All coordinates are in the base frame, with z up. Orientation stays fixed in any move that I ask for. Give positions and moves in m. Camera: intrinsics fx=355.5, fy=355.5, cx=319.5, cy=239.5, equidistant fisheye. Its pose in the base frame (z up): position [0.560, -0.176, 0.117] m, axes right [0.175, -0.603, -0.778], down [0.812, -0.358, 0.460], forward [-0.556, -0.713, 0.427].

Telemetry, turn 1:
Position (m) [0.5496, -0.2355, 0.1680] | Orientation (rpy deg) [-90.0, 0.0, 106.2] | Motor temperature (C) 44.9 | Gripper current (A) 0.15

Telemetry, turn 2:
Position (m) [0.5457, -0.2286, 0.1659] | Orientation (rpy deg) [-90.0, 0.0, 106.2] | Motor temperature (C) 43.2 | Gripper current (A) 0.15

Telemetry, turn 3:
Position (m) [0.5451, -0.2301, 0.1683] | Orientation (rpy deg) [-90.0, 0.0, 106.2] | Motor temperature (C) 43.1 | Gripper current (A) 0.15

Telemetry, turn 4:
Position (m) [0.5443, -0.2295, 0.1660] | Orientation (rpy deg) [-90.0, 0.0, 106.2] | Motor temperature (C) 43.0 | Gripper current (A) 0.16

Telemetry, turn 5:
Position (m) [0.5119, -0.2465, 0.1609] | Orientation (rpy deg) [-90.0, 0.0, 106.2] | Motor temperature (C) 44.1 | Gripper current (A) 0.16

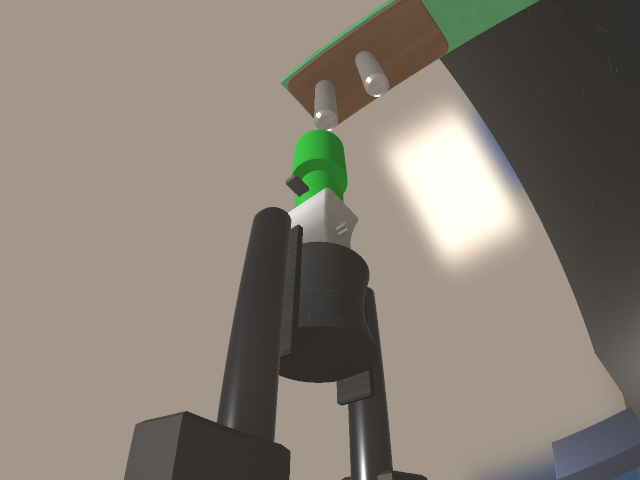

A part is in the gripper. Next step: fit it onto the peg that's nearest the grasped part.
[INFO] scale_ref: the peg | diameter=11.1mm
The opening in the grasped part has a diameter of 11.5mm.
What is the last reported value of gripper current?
0.16 A
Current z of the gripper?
0.1609
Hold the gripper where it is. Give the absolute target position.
[0.5119, -0.2465, 0.1609]
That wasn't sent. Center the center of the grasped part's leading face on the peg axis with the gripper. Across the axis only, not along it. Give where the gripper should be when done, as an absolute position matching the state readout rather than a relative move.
[0.5117, -0.2458, 0.1563]
